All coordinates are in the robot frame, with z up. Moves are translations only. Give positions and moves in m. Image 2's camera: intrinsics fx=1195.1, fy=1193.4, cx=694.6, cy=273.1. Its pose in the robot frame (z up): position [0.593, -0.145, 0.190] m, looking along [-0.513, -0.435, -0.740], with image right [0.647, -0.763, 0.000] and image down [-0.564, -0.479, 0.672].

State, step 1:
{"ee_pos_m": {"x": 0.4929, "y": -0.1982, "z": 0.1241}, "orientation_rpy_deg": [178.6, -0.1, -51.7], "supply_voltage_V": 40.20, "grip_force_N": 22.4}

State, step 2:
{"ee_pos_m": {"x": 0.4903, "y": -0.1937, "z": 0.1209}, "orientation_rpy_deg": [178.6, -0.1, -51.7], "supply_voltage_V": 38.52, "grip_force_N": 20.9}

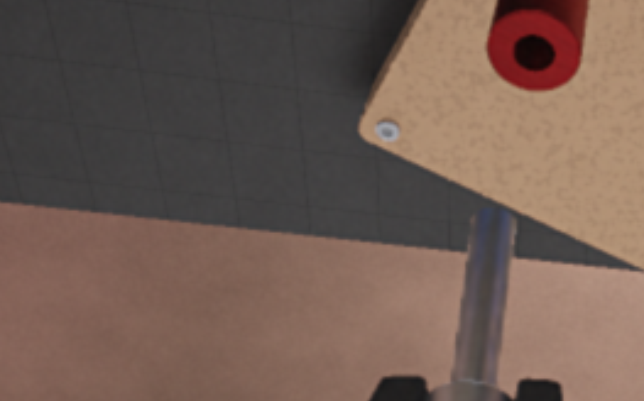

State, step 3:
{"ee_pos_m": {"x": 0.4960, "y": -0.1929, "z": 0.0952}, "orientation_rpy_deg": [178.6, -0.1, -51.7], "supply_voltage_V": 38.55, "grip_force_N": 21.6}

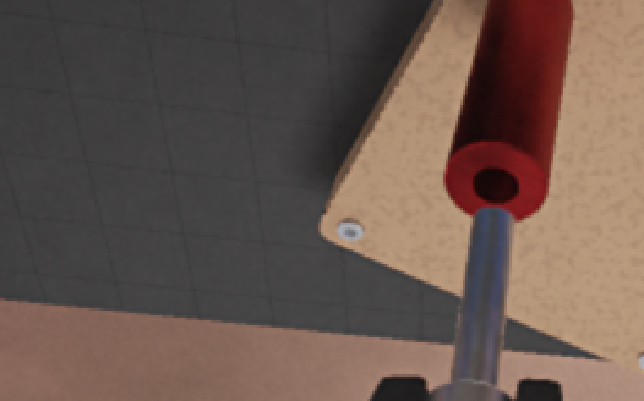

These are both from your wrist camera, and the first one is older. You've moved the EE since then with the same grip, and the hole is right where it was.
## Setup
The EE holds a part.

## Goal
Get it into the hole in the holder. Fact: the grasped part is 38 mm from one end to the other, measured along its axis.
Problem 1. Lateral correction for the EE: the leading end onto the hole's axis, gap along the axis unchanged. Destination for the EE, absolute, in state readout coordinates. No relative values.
{"x": 0.4956, "y": -0.1924, "z": 0.0952}
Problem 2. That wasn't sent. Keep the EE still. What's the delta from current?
{"x": 0.0000, "y": 0.0000, "z": 0.0000}
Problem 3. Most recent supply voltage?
38.55 V
